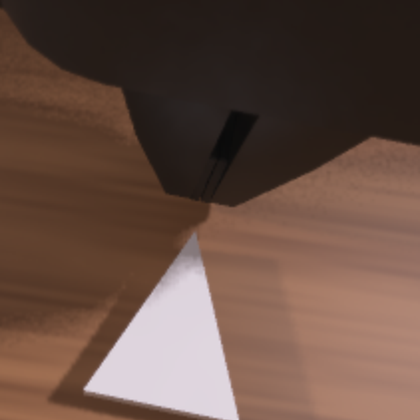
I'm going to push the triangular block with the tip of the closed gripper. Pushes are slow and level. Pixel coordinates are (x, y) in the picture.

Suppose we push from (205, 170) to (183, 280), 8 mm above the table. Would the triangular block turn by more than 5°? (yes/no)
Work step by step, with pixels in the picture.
In the picture, it goes mostly down.
The center of mass is at (169, 350).
The push's line passes through the center of mass.
Pushing down, through the center of mass, slides it with almost no turn.
Answer: no
